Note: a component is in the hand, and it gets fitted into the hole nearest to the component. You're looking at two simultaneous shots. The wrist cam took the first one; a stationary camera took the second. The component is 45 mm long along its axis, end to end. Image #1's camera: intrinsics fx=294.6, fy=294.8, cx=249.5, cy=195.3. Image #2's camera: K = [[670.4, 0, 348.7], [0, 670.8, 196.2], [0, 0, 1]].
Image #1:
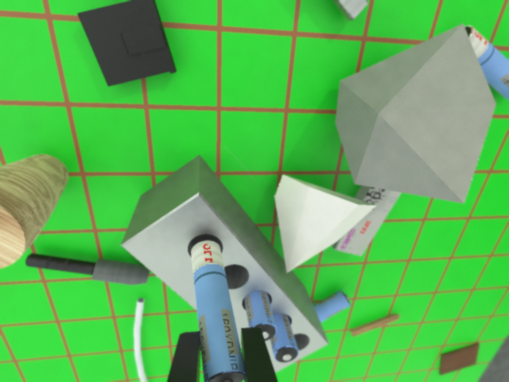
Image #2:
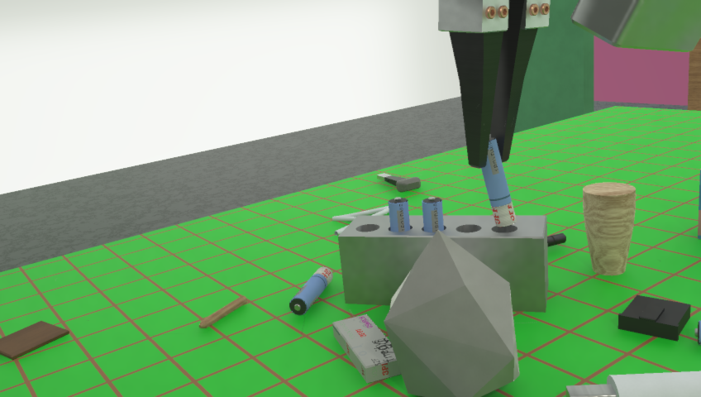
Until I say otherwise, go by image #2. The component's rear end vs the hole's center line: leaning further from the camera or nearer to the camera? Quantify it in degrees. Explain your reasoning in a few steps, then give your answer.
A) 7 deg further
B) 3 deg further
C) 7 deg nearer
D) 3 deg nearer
If it were straight, the component would be seen about 72° from end-on
It's seen about 75° from end-on
Its rear end leans 75 - 72 = 3° further from the camera, so its tip points nearer to the camera
So: B

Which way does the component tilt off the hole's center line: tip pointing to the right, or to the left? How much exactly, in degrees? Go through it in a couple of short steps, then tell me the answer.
Tip at (506, 223)
30 mm back along its center line: (492, 167)
If it were straight, that would be at (504, 166)
The difference has a component of 12.1 px to the left
At about 2.06 px/mm, that's 12.1 / 2.06 = 5.9 mm
Its rear end leans asin(5.9 / 30) = 11° that way, so its tip points to the right
So: right, 11 deg

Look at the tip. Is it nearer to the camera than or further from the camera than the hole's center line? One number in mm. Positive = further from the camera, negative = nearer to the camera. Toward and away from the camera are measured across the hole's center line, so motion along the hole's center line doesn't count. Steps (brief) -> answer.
Image #2: tip at (506, 223), hole at (504, 228)
Image #1: tip at (205, 250), hole at (205, 248)
Let g be the gap along the axis, d the offset away from image #2's camera, and s the offset to the right in image #2
s ≈ 1.1 mm
In image #2 it looks 2.5 mm out along the axis: 0.95 g + 0.32 d = 2.5
In image #1 it looks 0.0 mm across the axis (right is positive): -0.74 d - 0.67 s = 0.0
Solving: g = 3.0 mm, d = -1.0 mm
So: -1.0
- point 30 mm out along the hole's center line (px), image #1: (206, 313)
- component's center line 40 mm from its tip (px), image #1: (223, 365)
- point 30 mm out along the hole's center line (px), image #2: (502, 171)
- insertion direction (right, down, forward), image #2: [0.10, 0.96, 0.26]
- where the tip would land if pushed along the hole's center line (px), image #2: (506, 229)
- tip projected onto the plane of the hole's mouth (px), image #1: (205, 245)
